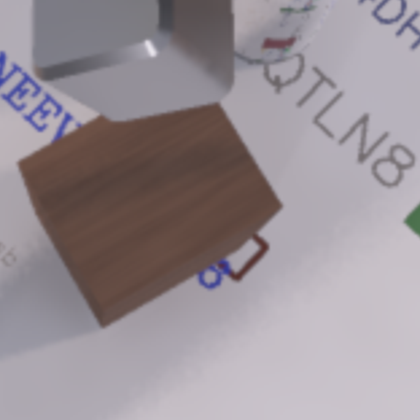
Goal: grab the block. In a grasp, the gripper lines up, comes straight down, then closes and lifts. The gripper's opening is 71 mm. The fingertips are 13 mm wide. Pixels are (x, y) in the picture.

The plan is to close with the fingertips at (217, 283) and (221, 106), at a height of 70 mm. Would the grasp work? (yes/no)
no
